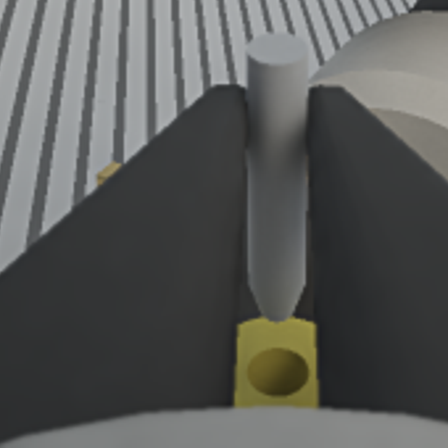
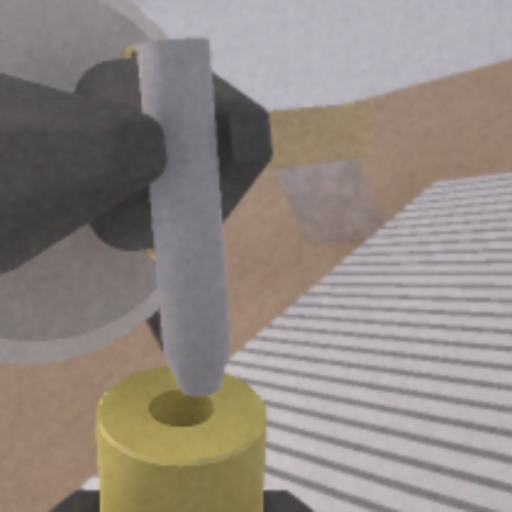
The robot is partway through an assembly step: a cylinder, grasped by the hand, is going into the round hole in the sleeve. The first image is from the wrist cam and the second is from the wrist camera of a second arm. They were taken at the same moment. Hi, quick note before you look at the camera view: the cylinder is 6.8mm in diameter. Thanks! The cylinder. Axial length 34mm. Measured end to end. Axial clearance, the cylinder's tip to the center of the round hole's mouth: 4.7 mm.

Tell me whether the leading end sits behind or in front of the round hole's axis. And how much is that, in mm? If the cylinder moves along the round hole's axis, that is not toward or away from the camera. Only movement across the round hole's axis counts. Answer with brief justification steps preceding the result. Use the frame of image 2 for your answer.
Image 2: leading end at (200, 387), round hole at (181, 407)
Image 1: leading end at (276, 307), round hole at (278, 371)
Let g be the gap along the axis, d the offset away from image 2's camera, and s the offset to the right in image 2
s ≈ 2.0 mm
In image 2 it looks 1.9 mm out along the axis: 0.83 g + 0.56 d - 0.01 s = 1.9
In image 1 it looks 6.1 mm out along the axis: 0.78 g - 0.55 d + 0.28 s = 6.1
Solving: g = 4.7 mm, d = -3.5 mm
Final answer: in front, 3.5 mm
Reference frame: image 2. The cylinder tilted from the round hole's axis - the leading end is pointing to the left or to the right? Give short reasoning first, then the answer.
Leading end at (200, 387)
30 mm back along its center line: (176, 87)
If it were straight, that would be at (203, 89)
The difference has a component of 27.0 px to the left
At about 11.08 px/mm, that's 27.0 / 11.08 = 2.4 mm
Its tail end leans asin(2.4 / 30) = 5° that way, so its leading end points to the right
Final answer: right
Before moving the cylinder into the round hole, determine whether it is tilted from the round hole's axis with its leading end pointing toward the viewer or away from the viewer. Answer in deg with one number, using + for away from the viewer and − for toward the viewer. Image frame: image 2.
-9
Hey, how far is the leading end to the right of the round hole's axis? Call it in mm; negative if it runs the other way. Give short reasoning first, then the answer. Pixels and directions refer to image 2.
Leading end at (200, 387), round hole at (181, 407)
Gap along the axis ≈ 4.7 mm
Pushed straight in, it lands at (199, 426)
Its miss has a component of 18.3 px to the right
Scale that way ≈ 9.37 px/mm
Offset = 18.3 / 9.37 = 2.0 mm
Final answer: 2.0
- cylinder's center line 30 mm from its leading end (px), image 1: (277, 81)
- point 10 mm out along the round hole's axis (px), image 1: (278, 285)
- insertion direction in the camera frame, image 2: [0.00, 0.94, 0.35]
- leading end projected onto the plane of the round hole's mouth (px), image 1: (276, 345)
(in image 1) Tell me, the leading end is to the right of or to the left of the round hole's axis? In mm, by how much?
left, 0.2 mm
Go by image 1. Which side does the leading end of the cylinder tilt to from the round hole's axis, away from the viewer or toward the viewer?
away
